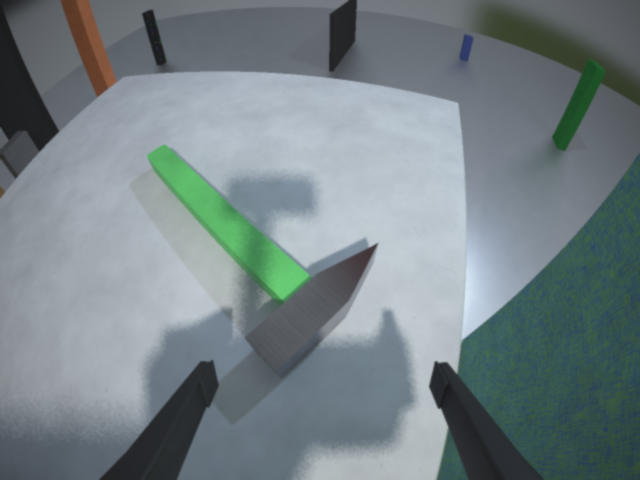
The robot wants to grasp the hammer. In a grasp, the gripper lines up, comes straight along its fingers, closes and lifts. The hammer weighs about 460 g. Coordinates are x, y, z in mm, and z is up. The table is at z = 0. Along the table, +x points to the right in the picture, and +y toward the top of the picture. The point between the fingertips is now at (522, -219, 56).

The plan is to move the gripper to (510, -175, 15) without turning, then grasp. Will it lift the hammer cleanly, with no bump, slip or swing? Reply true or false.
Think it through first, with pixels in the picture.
Open fingertips: (228, 314) and (381, 316)
Their height above the table: 15 mm
Way in: clear.
The fingers overlap it by 25 mm from their tips.
Width at the pads: 52 mm
Once gripped, the pads press on it head-on.
Weight: about 460 g
Center of mass: (296, 298)
The pads can hold that.
Answer: true

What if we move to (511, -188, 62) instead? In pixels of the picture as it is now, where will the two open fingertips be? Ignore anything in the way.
(199, 301) and (403, 304)

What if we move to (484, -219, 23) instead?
(173, 377) and (340, 389)

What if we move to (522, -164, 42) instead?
(238, 277) and (408, 277)
